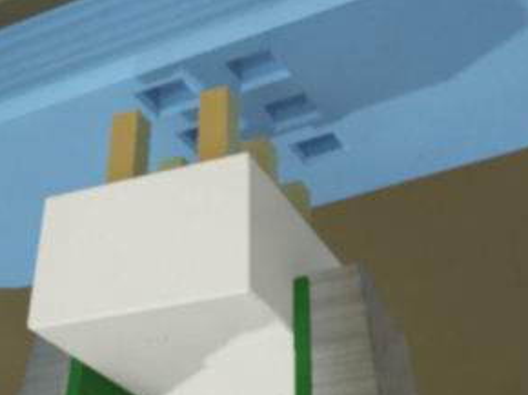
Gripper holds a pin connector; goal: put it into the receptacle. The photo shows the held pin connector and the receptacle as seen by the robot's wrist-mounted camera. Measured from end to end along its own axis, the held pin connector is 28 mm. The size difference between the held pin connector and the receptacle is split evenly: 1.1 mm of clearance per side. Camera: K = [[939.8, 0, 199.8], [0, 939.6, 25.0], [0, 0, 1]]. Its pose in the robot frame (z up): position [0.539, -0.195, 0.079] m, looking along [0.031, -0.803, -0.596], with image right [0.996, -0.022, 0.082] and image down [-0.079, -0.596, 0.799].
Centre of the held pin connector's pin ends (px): [216, 155]
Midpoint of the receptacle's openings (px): [249, 125]
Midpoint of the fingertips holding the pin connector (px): [217, 333]
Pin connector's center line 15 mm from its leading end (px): [214, 262]
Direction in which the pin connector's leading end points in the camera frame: [0.03, -0.78, 0.63]
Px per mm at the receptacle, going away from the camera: 3.7
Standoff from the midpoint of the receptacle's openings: 5.8 mm
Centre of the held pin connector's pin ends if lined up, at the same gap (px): [254, 162]
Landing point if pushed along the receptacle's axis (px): [212, 117]
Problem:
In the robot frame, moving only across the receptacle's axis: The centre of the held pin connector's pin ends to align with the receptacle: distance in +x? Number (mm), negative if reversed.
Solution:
+5.0
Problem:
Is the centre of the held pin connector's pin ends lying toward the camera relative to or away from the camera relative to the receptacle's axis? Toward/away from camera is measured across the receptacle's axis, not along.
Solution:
Toward
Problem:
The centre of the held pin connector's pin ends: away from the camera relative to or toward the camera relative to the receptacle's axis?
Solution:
Toward
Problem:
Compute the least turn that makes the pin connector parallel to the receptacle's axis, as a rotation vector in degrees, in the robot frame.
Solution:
[3, 6, 0]
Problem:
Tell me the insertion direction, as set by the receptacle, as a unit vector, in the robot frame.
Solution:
[0.00, 0.00, -1.00]
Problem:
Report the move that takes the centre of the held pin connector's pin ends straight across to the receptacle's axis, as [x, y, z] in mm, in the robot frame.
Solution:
[5.0, -2.9, 0.0]
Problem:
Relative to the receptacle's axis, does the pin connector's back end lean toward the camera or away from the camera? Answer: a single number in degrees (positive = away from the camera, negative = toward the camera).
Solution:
-3
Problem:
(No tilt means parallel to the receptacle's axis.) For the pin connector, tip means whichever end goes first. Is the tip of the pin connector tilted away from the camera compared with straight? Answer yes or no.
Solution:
yes
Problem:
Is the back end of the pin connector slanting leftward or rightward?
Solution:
It slants leftward.
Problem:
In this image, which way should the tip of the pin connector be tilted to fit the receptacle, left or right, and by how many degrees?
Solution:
Left, 6 degrees
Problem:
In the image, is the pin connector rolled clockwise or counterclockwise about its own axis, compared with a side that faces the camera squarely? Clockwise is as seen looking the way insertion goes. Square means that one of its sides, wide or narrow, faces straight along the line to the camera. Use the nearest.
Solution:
Counterclockwise
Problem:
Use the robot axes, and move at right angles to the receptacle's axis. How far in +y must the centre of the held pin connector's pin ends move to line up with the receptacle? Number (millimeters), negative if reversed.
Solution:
-2.9
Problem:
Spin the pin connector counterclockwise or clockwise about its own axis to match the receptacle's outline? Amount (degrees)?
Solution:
0°
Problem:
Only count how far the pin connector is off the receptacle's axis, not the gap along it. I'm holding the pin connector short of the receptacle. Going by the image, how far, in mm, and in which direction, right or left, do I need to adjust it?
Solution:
4.8 mm, right
